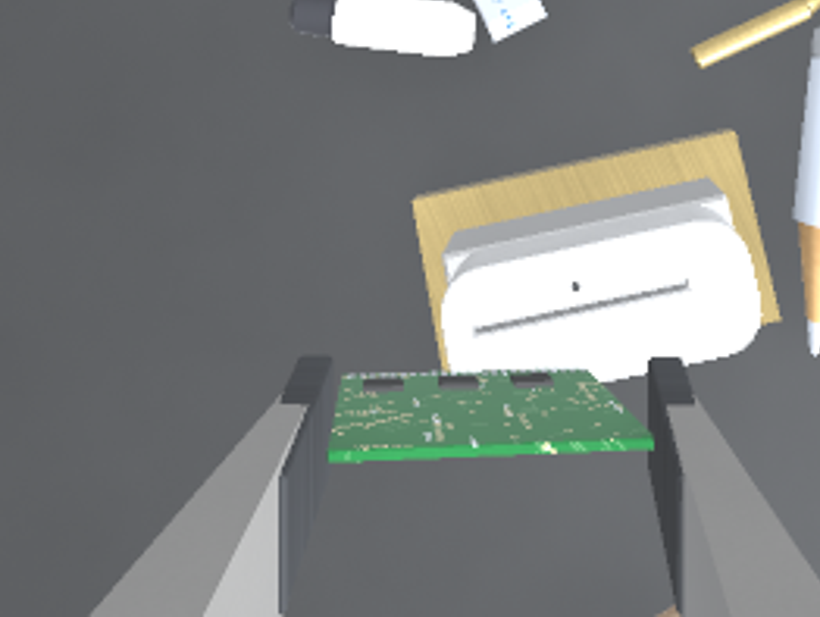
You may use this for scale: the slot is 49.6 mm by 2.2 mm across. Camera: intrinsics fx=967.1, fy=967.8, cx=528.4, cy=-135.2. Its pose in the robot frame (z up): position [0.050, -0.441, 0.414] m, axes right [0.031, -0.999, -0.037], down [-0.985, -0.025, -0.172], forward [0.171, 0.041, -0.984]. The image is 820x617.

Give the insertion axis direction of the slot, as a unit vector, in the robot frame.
[0.00, 0.00, -1.00]
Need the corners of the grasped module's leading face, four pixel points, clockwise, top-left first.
(345, 374), (582, 367), (582, 375), (344, 383)
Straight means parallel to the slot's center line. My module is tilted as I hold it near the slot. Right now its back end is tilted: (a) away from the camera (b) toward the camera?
b
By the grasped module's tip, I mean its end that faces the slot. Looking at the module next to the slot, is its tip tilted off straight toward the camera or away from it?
Its tip is tilted off away from the camera.
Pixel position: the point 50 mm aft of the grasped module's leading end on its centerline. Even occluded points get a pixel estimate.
(492, 442)
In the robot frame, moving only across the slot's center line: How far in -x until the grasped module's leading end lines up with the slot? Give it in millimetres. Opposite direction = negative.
-8
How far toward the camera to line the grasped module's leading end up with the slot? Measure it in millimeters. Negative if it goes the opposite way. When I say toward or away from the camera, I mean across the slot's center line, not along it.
10
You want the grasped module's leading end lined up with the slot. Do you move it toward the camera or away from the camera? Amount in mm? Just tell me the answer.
toward, 10 mm
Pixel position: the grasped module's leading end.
(465, 375)
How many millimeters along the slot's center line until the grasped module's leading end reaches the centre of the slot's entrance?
Unclear from nearly end-on: about 5 to 30 mm. A look from the side would help.
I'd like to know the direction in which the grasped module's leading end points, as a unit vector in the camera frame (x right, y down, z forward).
[-0.14, 0.29, 0.95]
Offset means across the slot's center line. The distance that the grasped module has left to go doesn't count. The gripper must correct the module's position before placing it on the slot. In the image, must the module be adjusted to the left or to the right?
To the right
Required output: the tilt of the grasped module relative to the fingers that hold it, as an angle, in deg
19 deg
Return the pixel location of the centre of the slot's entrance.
(579, 307)
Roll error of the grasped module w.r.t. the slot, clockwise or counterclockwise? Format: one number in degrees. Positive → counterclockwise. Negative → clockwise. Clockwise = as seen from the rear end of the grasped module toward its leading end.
-12
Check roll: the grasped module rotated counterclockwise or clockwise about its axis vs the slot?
clockwise
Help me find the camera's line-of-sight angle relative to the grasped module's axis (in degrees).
12 deg
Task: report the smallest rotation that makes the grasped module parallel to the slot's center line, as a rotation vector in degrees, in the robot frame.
[-10, -8, 0]
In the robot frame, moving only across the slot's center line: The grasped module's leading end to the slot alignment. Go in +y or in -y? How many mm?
-y, 23 mm
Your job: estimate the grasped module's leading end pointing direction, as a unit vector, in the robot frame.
[-0.13, 0.17, -0.98]
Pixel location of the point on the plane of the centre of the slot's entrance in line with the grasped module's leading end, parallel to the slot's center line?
(476, 339)
